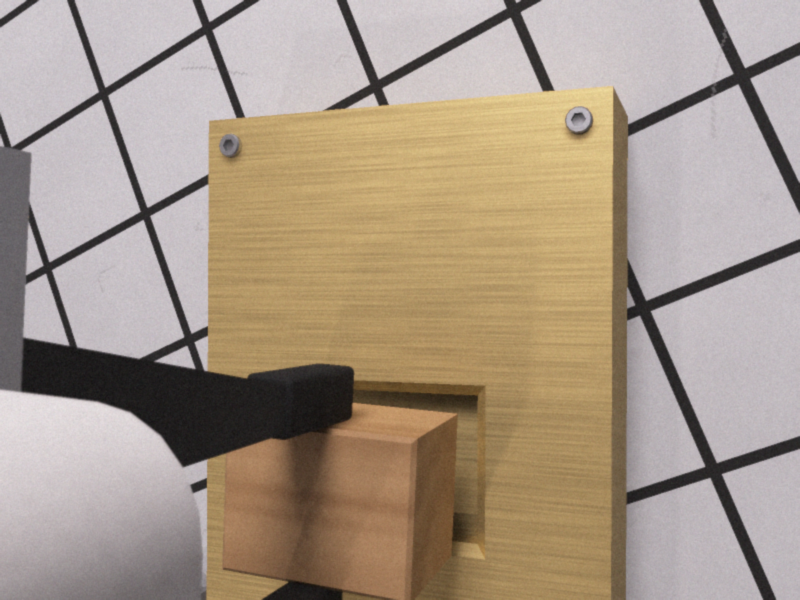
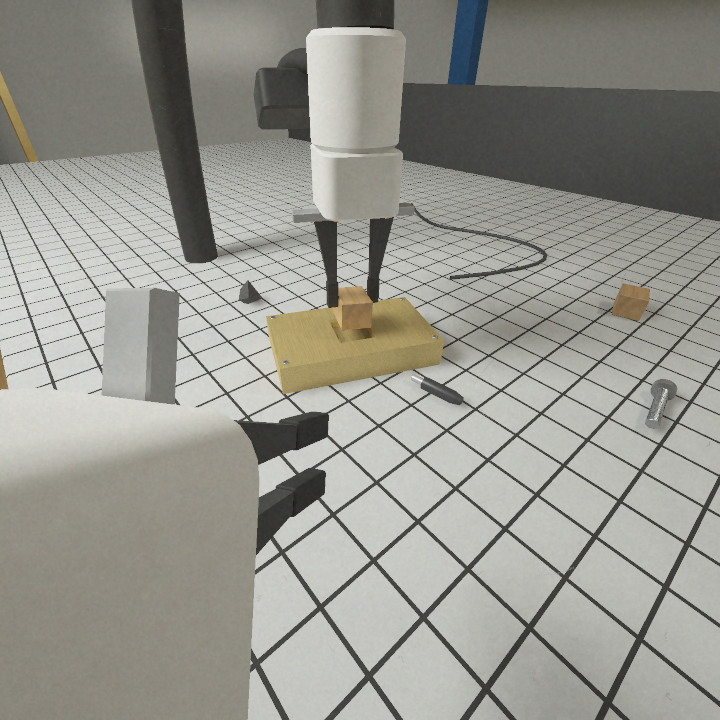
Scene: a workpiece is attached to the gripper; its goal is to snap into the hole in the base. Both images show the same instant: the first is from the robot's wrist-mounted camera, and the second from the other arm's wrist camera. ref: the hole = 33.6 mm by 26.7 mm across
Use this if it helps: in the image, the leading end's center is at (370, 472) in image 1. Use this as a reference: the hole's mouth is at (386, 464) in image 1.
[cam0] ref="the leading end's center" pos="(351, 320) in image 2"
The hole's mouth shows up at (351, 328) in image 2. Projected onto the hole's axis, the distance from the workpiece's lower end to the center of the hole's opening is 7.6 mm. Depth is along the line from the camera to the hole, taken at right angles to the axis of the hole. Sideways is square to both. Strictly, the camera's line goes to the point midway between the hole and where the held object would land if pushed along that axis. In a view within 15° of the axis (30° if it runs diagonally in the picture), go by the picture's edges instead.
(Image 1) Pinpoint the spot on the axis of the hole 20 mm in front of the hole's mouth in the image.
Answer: (340, 487)

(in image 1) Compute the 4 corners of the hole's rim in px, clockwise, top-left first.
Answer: (305, 388), (474, 396), (474, 546), (304, 527)

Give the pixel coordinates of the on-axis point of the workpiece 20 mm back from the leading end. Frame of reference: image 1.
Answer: (322, 502)

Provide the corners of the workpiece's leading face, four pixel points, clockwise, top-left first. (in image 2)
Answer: (334, 313), (360, 311), (370, 327), (342, 330)

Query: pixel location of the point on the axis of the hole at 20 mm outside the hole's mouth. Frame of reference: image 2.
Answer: (351, 307)

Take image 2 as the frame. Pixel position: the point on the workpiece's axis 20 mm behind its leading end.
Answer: (352, 298)

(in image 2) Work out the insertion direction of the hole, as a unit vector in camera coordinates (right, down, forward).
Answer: [-0.01, 0.80, 0.60]

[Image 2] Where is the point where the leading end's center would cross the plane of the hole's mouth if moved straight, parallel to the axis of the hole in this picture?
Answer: (351, 328)

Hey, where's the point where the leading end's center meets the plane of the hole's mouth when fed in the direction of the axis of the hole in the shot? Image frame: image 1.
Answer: (386, 464)

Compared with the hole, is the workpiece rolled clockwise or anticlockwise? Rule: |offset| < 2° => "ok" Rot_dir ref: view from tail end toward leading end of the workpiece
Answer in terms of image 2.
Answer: Clockwise

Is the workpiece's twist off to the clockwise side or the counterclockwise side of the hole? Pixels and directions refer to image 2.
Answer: clockwise

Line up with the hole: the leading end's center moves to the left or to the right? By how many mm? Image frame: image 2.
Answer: 0 mm

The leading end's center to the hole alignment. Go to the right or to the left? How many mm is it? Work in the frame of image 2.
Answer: 0 mm

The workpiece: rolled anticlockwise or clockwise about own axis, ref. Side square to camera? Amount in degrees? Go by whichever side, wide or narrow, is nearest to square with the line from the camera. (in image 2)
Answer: Anticlockwise, 15.2°

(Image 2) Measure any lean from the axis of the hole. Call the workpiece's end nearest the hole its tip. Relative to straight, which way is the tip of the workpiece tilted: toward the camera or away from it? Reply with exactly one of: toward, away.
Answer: toward

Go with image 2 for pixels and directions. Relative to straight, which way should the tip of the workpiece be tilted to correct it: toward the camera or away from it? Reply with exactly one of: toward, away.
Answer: away
